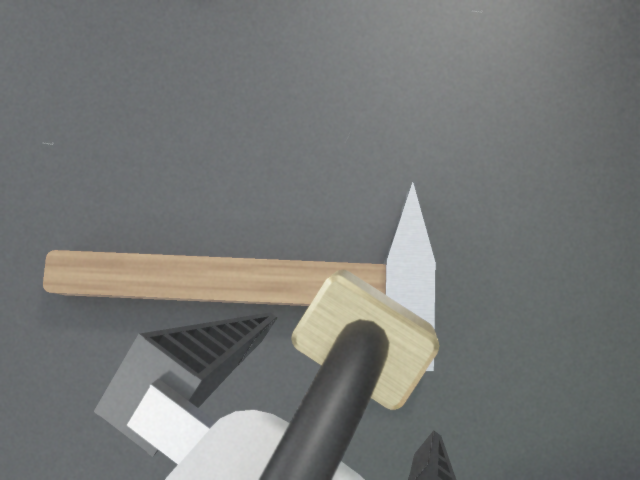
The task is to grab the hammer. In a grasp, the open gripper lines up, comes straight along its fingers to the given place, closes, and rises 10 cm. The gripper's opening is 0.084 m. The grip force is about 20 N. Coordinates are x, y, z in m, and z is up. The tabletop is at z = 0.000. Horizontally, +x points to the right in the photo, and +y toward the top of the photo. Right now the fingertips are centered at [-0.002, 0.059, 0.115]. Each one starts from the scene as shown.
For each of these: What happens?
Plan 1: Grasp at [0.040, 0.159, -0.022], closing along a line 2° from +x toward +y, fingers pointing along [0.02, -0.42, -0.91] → A finger hits the table on the way in.
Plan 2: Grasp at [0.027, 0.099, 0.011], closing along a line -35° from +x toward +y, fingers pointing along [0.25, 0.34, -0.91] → A finger hits the hammer on the way in.
